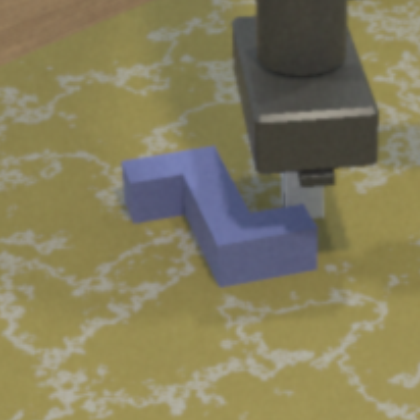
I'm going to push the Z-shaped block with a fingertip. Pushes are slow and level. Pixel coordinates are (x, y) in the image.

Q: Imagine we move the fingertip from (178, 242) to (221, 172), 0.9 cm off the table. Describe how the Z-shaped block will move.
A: It slides, and turns clockwise by about 30° (seen from above).

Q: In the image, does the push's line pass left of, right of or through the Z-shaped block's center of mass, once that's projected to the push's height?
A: Left of it

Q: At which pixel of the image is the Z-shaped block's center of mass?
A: (216, 214)
